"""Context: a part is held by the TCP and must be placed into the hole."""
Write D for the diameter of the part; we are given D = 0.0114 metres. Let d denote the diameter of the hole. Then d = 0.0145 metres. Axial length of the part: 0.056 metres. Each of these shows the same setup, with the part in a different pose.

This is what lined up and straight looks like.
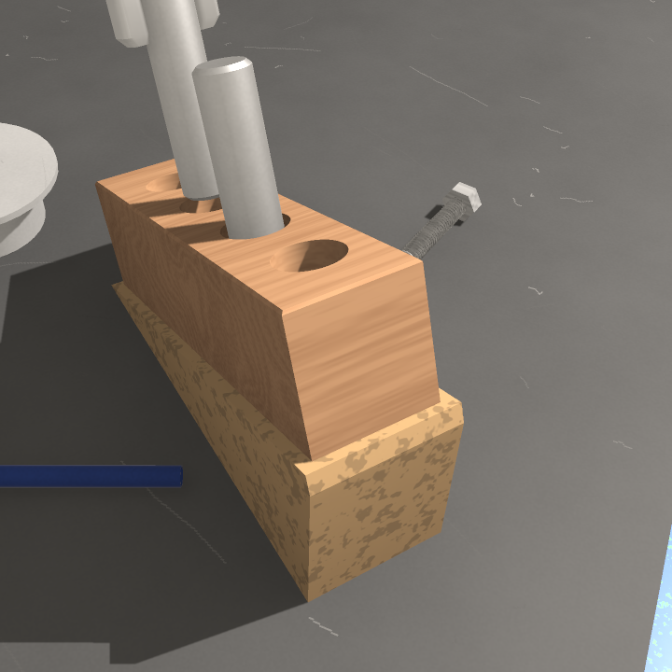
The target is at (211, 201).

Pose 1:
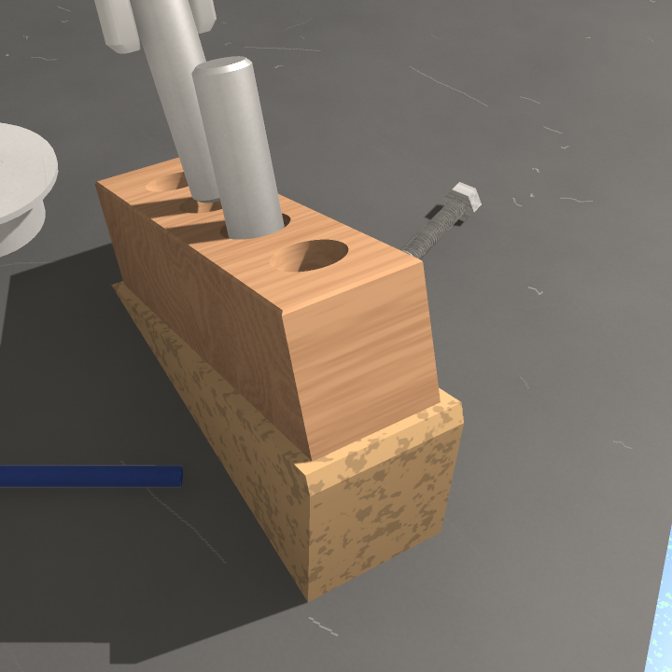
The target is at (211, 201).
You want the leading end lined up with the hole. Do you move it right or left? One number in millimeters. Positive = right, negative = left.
-2
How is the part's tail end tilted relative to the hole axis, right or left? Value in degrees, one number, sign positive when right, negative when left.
-4
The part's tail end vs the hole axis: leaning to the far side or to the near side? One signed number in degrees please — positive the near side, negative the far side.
+2
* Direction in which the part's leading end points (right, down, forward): [0.22, 0.84, 0.49]

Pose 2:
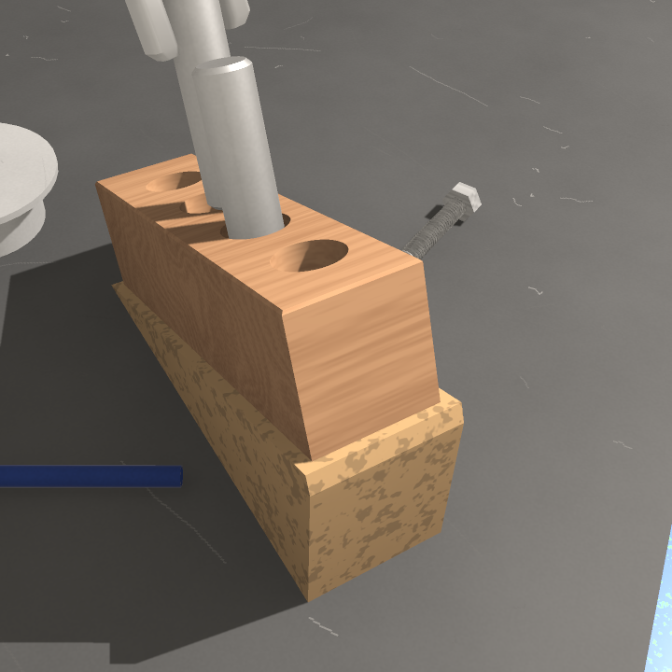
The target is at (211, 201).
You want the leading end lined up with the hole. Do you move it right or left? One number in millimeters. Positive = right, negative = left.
-5
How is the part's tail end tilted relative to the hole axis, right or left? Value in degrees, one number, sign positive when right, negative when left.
0
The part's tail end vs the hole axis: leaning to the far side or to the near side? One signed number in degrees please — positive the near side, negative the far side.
0
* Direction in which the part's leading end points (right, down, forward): [0.16, 0.88, 0.45]

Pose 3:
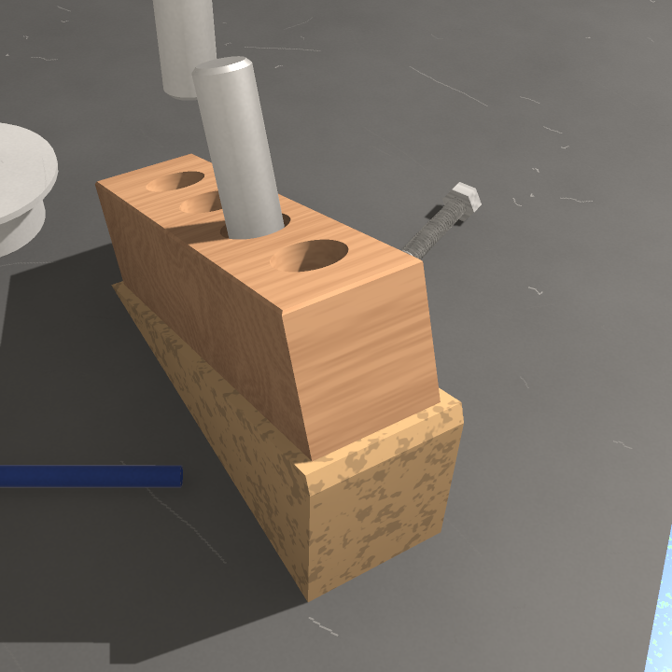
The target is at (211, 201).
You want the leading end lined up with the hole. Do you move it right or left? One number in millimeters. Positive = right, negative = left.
-1
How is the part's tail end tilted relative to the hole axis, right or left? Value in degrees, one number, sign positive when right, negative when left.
+7
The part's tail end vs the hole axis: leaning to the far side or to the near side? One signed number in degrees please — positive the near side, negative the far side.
+11
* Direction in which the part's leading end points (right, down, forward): [0.00, 0.80, 0.60]

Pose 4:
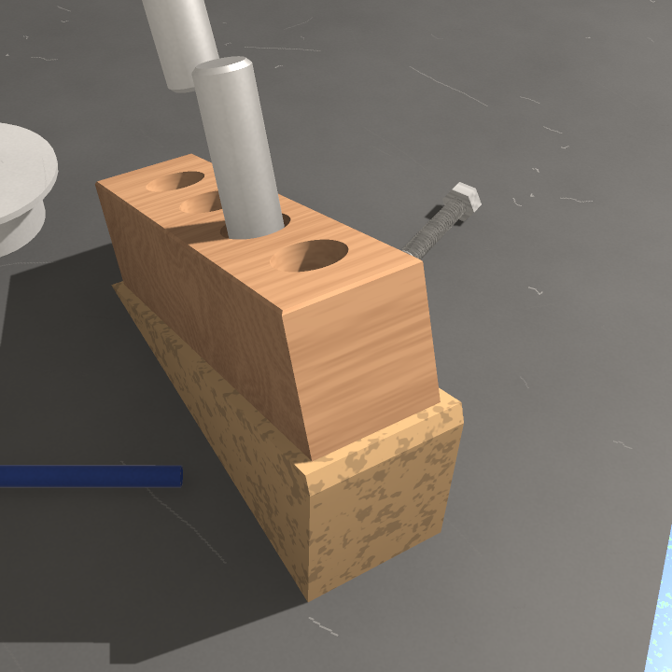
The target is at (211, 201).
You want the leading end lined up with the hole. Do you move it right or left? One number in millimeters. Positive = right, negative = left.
-2
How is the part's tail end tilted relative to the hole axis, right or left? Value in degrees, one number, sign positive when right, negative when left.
-3
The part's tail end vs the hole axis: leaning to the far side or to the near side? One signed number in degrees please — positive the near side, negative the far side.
+1
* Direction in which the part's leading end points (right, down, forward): [0.20, 0.86, 0.47]

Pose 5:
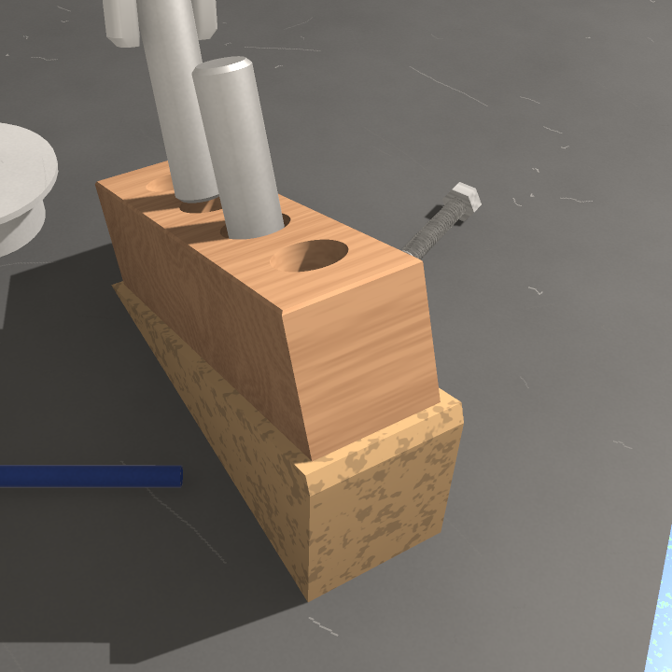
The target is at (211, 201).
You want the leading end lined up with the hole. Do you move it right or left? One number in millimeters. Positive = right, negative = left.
+2
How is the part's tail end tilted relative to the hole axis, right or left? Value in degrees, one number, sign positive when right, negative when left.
+2
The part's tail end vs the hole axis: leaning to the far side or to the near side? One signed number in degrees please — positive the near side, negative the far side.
0
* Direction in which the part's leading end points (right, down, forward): [0.12, 0.89, 0.45]

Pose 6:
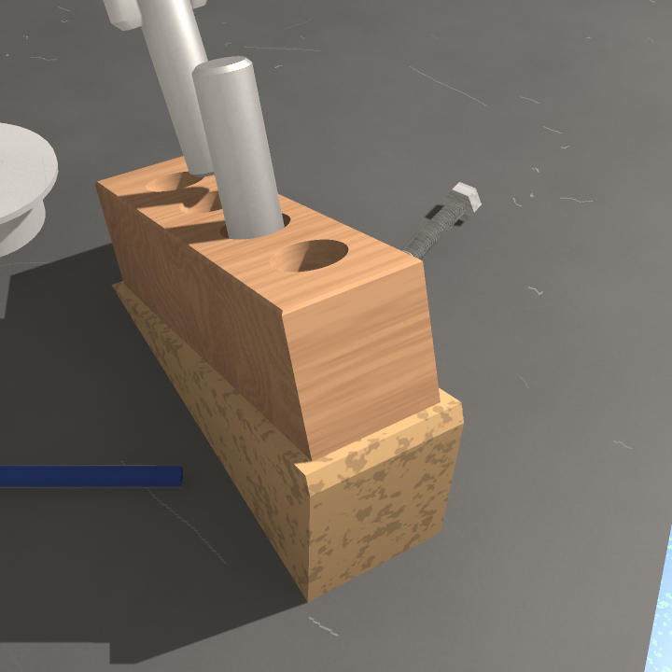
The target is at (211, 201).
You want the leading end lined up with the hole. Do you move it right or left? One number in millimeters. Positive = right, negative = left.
-2
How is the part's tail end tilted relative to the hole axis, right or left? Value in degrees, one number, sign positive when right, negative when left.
-5
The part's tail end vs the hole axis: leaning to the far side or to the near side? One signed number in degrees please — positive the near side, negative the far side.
-2
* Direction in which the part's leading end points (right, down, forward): [0.24, 0.87, 0.43]
